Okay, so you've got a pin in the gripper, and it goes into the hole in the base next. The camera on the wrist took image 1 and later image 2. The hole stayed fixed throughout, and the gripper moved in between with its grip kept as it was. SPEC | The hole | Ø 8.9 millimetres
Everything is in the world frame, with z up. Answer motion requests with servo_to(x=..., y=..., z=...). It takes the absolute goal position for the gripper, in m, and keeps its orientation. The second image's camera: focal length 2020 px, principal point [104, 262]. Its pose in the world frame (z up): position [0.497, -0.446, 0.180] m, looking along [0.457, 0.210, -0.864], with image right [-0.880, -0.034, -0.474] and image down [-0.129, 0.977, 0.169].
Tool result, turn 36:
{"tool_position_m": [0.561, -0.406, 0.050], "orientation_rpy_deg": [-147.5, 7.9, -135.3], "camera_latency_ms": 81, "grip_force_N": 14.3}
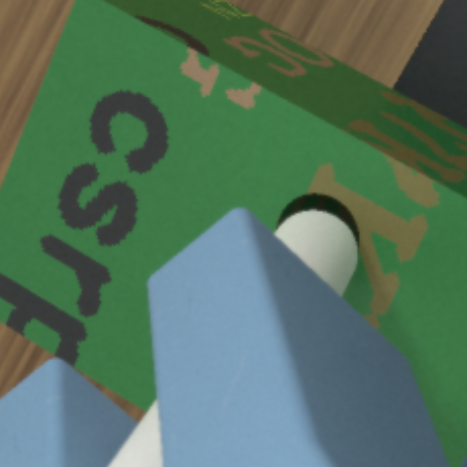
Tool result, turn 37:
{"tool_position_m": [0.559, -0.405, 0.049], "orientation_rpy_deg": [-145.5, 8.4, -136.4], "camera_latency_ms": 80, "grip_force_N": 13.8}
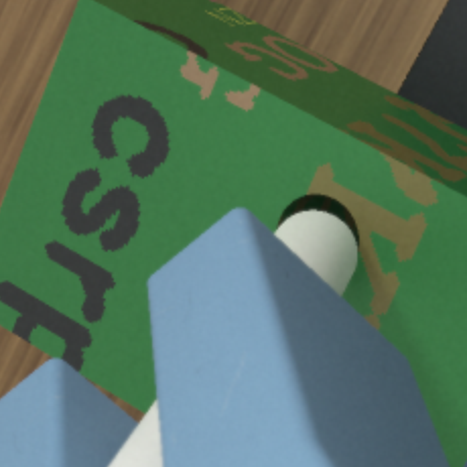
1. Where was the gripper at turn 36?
[0.561, -0.406, 0.050]
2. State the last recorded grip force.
13.8 N
